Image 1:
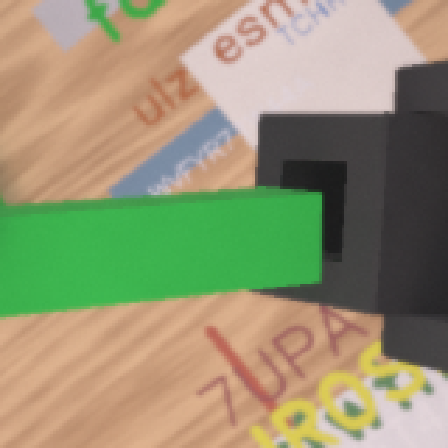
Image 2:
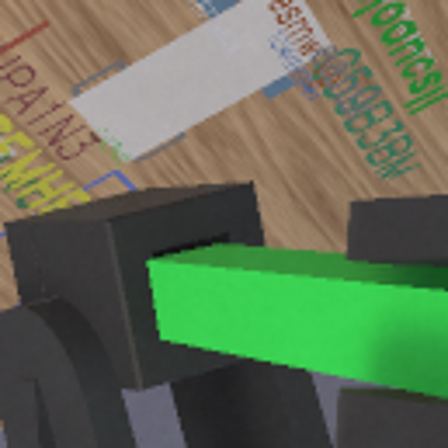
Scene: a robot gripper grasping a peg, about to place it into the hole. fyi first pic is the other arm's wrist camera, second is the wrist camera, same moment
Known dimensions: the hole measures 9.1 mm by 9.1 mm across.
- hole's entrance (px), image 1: (310, 208)
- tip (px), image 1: (295, 232)
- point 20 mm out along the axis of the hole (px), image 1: (130, 202)
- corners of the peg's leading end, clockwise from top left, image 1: (271, 192), (321, 198), (321, 274), (270, 265)
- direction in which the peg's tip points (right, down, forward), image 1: [0.90, -0.07, 0.43]
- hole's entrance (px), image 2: (199, 285)
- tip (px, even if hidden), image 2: (187, 291)
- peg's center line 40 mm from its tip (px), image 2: (428, 324)
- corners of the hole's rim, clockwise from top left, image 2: (153, 252), (227, 232), (244, 317), (169, 338)
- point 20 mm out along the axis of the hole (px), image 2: (319, 290)
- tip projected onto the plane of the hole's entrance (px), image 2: (179, 290)
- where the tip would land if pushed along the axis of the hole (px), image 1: (308, 233)
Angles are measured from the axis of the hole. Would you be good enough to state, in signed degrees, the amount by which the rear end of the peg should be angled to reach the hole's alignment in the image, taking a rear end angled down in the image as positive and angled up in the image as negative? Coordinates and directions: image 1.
-5°
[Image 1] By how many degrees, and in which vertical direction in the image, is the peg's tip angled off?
5° up
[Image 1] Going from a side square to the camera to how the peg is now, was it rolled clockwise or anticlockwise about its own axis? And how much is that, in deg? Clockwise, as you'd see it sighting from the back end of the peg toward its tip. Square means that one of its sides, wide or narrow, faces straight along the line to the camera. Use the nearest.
clockwise, 9°
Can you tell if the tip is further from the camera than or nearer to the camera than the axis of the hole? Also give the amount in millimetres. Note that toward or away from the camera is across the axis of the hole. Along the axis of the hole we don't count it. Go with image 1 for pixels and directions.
further, 0.1 mm
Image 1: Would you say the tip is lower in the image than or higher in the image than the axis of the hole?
lower
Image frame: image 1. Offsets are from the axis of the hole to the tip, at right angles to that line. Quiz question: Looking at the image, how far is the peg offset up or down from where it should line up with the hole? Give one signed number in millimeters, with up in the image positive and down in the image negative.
-2.4 mm
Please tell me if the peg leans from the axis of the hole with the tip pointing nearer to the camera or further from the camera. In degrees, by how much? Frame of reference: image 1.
further, 1°
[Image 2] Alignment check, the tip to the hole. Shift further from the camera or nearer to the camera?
further
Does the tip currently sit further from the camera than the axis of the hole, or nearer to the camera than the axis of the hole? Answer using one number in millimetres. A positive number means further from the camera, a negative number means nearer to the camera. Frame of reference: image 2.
-2.3
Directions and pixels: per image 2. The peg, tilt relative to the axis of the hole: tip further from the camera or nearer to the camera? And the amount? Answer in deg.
further, 5°
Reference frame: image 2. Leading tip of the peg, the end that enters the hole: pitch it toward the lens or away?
Toward the lens
